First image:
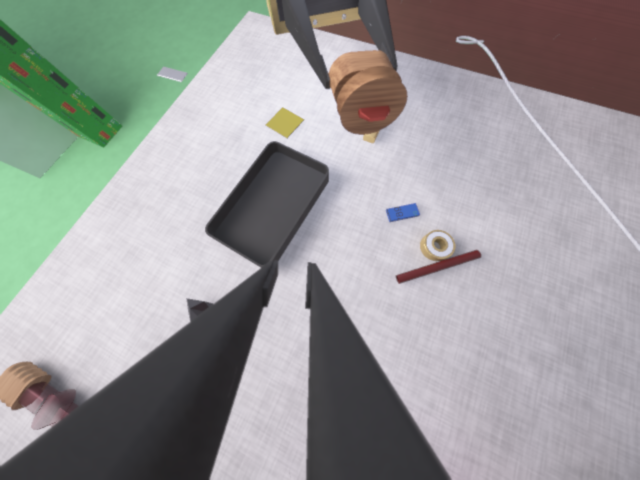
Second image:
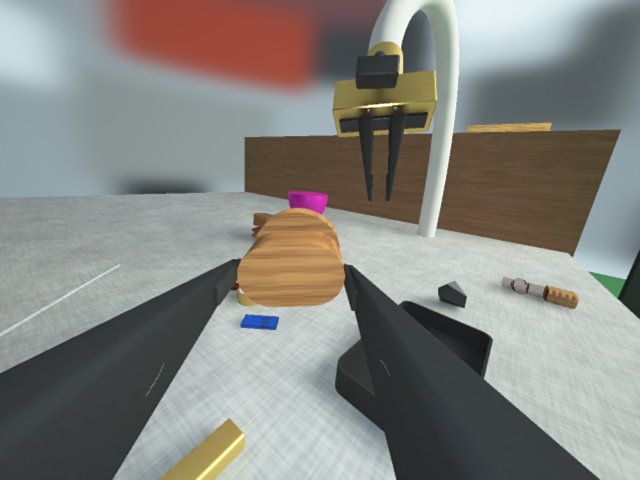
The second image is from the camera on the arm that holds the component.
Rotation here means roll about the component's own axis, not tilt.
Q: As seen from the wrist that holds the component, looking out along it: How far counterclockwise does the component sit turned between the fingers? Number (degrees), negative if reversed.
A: 6
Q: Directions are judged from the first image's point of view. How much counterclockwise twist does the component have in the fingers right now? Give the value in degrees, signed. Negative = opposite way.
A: -6
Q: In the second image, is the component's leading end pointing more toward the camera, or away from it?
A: Away
